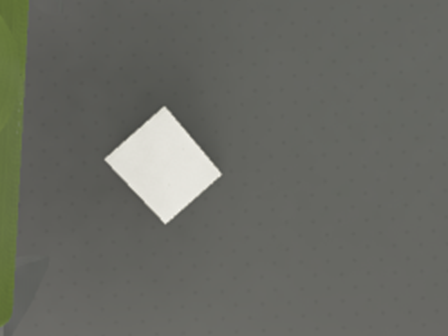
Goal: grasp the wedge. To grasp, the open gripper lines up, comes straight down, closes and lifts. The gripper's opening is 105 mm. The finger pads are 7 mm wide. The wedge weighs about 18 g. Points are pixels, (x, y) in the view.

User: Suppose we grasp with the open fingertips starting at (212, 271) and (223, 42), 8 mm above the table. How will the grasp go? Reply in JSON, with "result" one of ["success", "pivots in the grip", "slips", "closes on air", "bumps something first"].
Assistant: {"result": "closes on air"}
